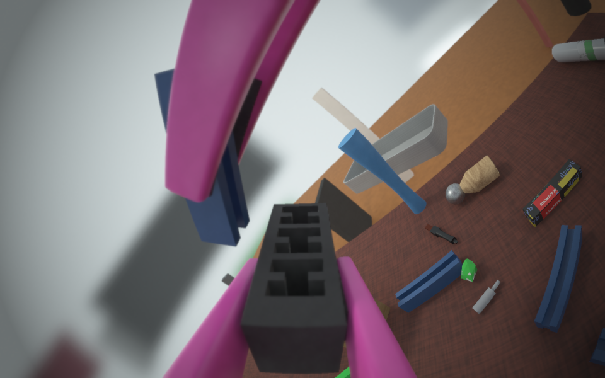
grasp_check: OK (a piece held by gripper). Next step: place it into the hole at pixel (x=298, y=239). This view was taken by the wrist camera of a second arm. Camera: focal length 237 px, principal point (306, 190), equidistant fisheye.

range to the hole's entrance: 10.4 cm

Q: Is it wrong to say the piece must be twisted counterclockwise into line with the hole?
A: No

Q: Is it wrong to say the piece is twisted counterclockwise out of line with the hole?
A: Yes
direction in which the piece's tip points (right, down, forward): [0.03, 0.85, 0.53]

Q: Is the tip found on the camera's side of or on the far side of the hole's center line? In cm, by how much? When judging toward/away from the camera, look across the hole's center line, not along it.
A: 1.15 cm to the far side

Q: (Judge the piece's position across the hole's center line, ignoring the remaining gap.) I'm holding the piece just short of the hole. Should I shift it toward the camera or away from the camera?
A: I should shift it toward the camera.
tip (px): (226, 230)
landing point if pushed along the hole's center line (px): (227, 235)
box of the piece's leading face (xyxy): [203, 217, 248, 246]
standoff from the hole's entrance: 0.24 cm

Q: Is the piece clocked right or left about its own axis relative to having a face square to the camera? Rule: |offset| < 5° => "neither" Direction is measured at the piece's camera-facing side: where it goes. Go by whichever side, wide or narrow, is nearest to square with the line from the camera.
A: left

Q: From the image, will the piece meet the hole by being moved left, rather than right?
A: No
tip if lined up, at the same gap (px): (298, 234)

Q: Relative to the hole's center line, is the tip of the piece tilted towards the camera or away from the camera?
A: away

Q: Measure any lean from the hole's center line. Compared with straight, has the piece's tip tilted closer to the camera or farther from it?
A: Farther from the camera.

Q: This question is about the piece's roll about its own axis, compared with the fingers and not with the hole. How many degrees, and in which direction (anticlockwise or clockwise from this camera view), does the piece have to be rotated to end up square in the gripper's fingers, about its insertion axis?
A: 8°, anticlockwise

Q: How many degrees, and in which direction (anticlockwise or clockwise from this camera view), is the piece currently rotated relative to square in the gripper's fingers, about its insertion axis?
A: 8°, clockwise
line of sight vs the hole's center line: 56°
